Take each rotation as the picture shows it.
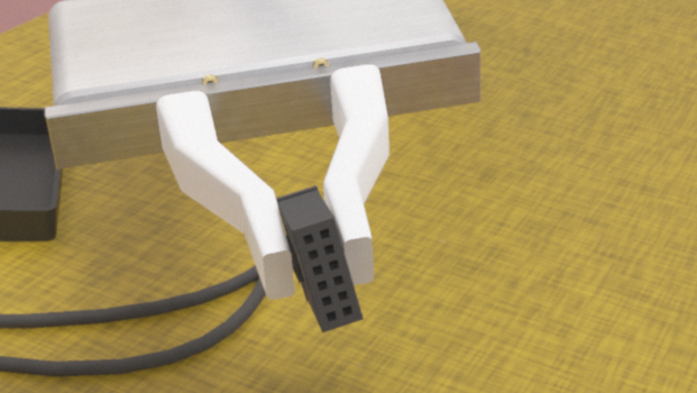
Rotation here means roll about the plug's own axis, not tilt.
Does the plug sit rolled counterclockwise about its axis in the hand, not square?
yes
